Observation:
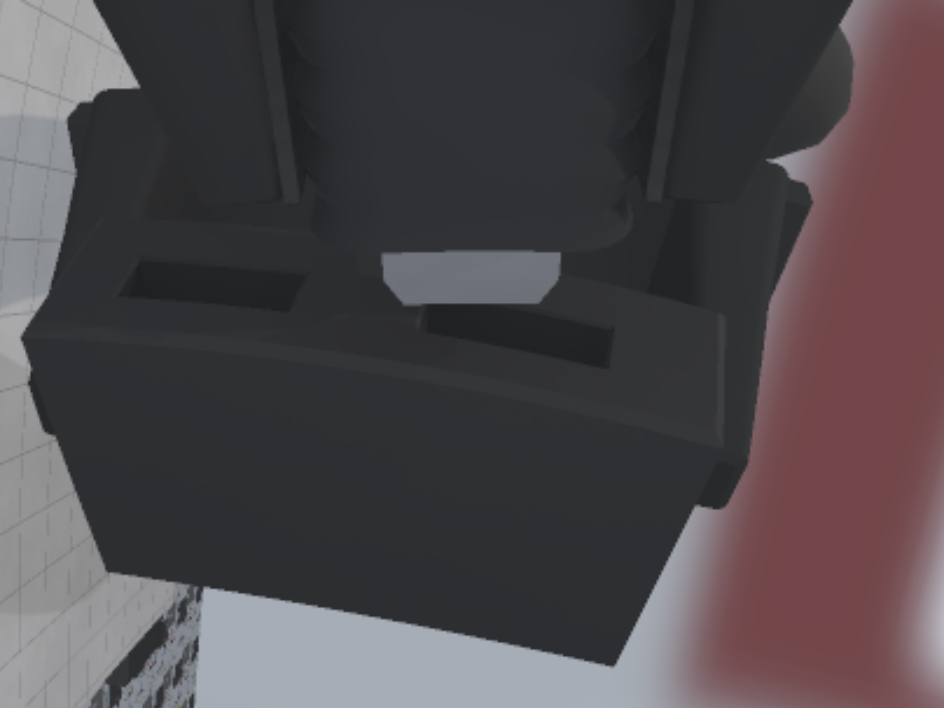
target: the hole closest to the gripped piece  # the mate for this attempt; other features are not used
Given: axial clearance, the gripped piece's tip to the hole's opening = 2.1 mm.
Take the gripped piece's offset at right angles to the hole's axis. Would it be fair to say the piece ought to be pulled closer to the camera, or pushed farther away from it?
pulled
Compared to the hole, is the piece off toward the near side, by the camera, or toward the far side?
Toward the far side, 0.6 mm.
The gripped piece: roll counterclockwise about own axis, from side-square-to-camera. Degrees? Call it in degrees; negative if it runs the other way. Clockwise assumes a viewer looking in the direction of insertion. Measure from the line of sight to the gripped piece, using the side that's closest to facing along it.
1.6
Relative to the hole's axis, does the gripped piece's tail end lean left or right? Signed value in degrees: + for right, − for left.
-5.8
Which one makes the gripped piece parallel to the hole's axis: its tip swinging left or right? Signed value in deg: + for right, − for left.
-5.8
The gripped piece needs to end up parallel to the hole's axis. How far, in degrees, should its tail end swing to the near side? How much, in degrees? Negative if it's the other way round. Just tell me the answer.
0.2
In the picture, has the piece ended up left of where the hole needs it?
Yes
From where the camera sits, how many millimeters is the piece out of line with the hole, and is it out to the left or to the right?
3.9 mm, to the left
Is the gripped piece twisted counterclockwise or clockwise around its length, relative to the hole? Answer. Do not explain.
counterclockwise
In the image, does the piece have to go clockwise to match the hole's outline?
Yes.
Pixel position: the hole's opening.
x=516, y=326
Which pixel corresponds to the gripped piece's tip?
x=470, y=293
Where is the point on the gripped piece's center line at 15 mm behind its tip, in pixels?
x=471, y=127
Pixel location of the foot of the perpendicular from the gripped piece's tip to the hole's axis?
x=520, y=306
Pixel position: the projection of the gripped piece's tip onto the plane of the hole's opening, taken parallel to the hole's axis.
x=467, y=313
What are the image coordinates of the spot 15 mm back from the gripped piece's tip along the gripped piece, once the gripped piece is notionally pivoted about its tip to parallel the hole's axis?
x=494, y=130
